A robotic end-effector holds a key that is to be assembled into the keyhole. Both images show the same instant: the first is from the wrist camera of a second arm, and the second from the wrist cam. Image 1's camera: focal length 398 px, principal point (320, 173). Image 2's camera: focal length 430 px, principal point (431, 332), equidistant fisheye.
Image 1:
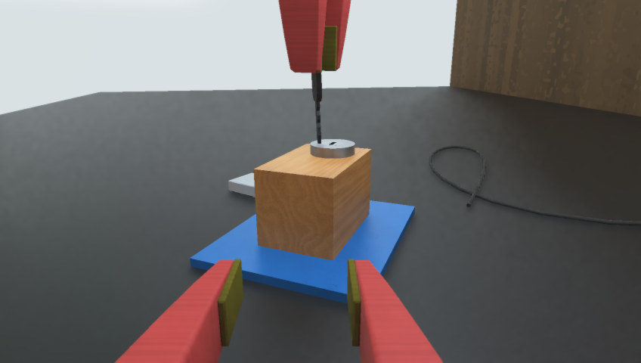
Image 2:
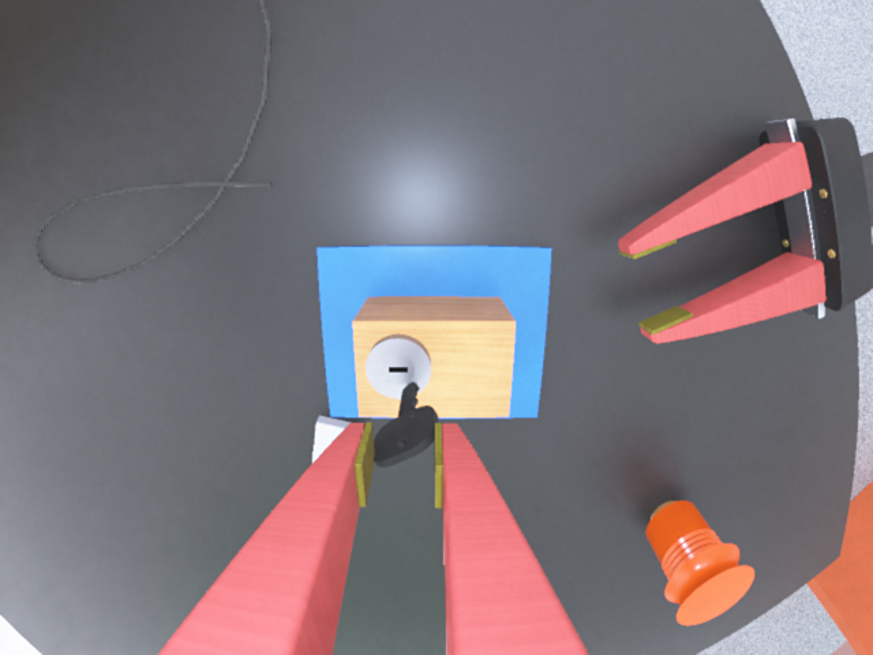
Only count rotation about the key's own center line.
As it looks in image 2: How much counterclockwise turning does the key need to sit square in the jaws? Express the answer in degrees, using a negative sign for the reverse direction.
-30.1
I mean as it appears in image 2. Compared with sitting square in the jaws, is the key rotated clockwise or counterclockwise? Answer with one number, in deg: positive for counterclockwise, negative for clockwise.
30.1
